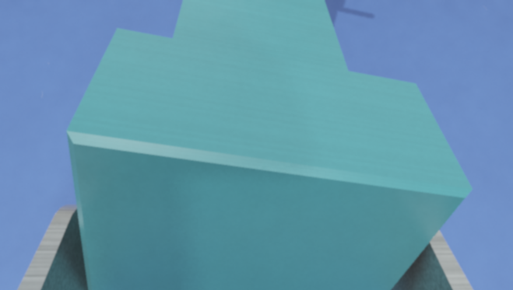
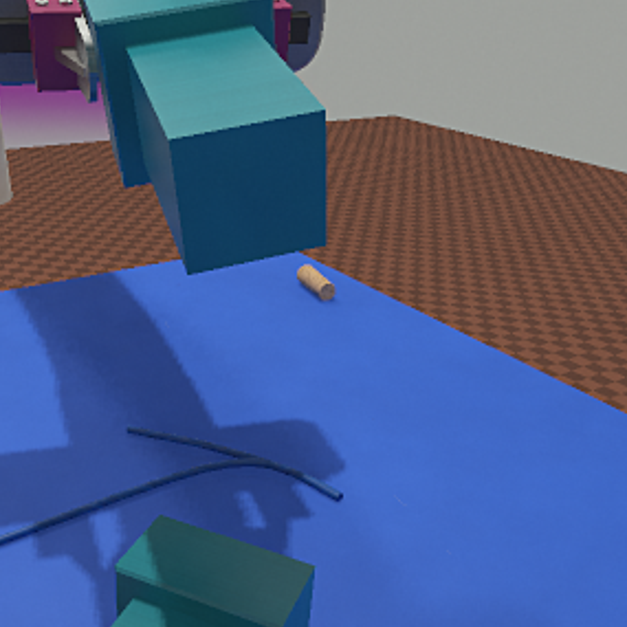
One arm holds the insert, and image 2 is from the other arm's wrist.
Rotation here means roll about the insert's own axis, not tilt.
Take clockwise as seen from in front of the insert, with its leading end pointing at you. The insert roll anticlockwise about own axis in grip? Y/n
yes
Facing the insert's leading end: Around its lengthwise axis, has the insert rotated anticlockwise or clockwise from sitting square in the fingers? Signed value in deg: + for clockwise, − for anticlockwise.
-8.4
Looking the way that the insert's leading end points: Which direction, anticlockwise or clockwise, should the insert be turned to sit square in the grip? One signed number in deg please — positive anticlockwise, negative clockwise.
8.4
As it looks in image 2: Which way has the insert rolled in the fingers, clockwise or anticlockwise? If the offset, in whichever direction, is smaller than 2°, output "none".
anticlockwise
